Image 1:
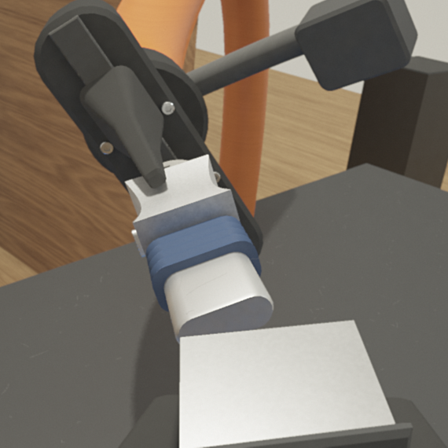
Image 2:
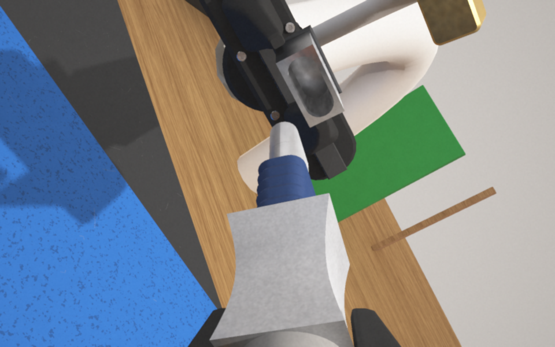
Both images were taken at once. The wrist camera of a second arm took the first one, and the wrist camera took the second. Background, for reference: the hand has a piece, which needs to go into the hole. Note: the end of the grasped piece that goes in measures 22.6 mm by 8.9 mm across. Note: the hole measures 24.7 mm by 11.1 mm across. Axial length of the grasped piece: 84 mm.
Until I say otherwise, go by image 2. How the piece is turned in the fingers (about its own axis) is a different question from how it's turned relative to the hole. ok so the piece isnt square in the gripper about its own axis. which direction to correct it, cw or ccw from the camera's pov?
cw
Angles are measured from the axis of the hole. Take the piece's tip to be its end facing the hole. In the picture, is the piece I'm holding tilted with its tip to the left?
No
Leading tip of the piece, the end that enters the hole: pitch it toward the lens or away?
Away
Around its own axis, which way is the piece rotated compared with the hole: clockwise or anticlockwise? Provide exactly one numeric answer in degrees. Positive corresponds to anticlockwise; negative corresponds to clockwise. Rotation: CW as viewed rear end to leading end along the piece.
-12
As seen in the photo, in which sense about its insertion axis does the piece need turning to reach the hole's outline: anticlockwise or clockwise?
anticlockwise
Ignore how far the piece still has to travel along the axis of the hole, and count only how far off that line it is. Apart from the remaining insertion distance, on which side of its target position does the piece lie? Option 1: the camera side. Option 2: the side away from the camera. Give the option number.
2
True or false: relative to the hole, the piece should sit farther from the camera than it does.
False
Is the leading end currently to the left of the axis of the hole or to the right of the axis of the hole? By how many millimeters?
left, 9.9 mm
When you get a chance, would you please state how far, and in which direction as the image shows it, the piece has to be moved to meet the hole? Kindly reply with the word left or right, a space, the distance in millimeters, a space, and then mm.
right 9.9 mm
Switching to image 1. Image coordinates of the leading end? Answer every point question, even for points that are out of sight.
(226,323)
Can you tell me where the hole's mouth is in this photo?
(269,363)
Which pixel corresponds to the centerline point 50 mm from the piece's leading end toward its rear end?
(189,230)
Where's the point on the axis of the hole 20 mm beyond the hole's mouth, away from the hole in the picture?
(256,292)
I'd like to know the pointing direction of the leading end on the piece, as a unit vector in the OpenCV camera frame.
[0.28, 0.37, -0.89]
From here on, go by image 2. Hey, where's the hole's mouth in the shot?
(311,87)
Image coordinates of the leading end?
(289,148)
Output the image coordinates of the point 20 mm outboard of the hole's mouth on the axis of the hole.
(315,107)
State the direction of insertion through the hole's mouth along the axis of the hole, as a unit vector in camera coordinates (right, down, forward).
[0.00, -0.50, 0.87]
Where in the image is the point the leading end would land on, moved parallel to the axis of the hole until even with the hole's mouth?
(288,116)
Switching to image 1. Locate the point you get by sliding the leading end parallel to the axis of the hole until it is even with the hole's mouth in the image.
(236,421)
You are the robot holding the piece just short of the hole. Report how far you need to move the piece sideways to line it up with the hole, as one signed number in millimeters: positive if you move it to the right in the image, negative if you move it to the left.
+7.0 mm
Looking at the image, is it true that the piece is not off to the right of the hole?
Yes
